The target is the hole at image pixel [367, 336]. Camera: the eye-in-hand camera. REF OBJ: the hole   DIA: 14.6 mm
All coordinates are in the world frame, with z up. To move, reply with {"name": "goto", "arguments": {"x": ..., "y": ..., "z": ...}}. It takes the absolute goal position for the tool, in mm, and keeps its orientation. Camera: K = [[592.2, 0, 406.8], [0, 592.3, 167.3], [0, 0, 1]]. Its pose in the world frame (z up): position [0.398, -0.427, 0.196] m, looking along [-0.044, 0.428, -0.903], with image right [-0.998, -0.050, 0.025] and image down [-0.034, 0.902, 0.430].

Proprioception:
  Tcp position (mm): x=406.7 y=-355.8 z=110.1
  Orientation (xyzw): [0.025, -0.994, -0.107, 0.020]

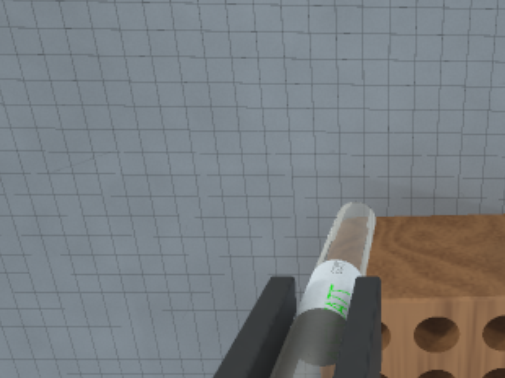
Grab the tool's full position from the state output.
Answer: x=406.7 y=-355.8 z=110.1
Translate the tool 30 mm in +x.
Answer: {"name": "goto", "arguments": {"x": 436.7, "y": -355.8, "z": 110.1}}
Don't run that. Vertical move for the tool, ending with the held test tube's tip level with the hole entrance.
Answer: {"name": "goto", "arguments": {"x": 406.7, "y": -355.8, "z": 106.4}}
